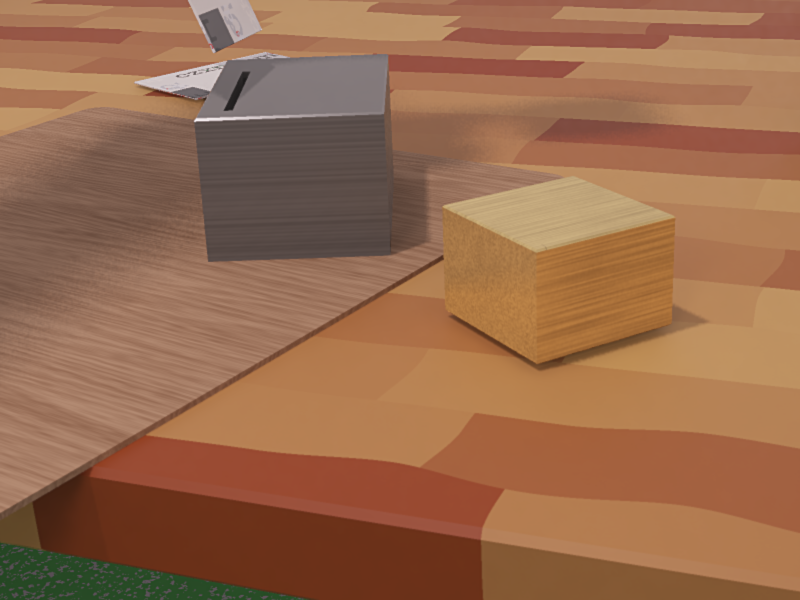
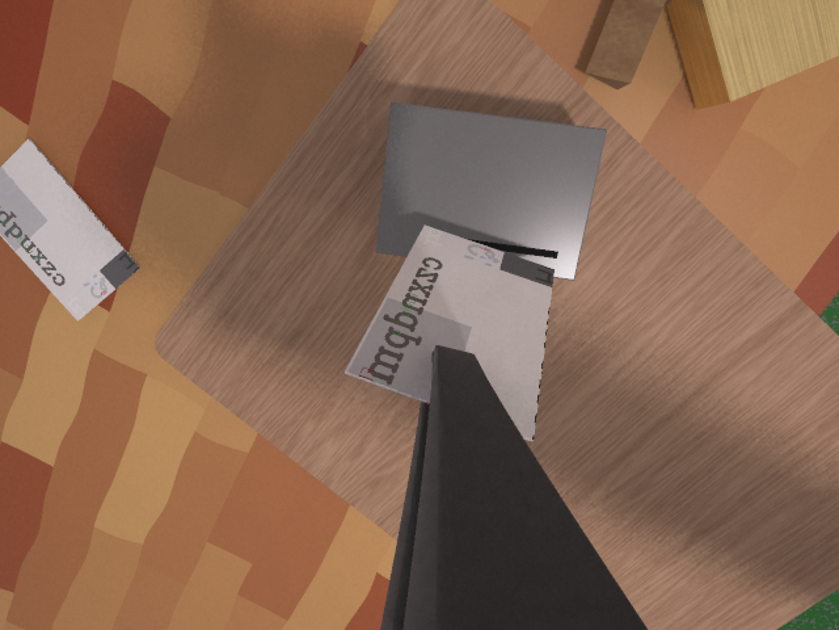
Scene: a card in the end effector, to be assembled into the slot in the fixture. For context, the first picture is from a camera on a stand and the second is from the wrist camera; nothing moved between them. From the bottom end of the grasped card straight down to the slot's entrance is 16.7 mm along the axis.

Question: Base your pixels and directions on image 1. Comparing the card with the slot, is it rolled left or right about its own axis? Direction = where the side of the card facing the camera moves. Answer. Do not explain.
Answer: left
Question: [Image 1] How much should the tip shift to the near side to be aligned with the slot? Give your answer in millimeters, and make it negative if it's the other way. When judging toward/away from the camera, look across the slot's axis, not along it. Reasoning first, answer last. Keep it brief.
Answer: Tip at [239, 41], slot at [237, 90]
Gap along the axis ≈ 16.7 mm
Pushed straight in, it lands at [243, 88]
Its miss has a component of 1.3 px to the far side
Scale that way ≈ 0.67 px/mm
Offset = 1.3 / 0.67 = 1.9 mm
Answer: 1.9
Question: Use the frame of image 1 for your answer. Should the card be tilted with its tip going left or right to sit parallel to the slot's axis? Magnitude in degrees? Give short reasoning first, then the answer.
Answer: Tip at [239, 41]
10 mm back along its center line: [226, 14]
If it were straight, that would be at [236, 12]
The difference has a component of 10.4 px left
At about 2.92 px/mm, that's 10.4 / 2.92 = 3.6 mm
Its tail end leans asin(3.6 / 10) = 21° that way, so its tip points right
Answer: 21 degrees left
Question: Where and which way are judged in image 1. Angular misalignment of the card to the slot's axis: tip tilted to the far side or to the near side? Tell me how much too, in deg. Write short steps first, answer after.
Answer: If it were straight, the card would be seen about 78° from end-on
It's seen about 90° from end-on
Its tail end leans 90 - 78 = 12° to the far side, so its tip points to the near side
Answer: 12 degrees to the near side
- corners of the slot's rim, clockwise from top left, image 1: [242, 71], [250, 71], [232, 110], [223, 110]
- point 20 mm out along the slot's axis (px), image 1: [232, 33]
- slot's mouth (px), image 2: [491, 246]
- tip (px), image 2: [488, 247]
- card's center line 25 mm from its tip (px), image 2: [477, 282]
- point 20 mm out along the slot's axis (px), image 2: [494, 253]
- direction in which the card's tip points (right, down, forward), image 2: [0.26, -0.60, 0.76]
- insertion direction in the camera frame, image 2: [0.09, -0.28, 0.96]
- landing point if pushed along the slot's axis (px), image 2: [487, 241]
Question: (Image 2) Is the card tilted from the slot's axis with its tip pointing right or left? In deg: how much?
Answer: 10 degrees right
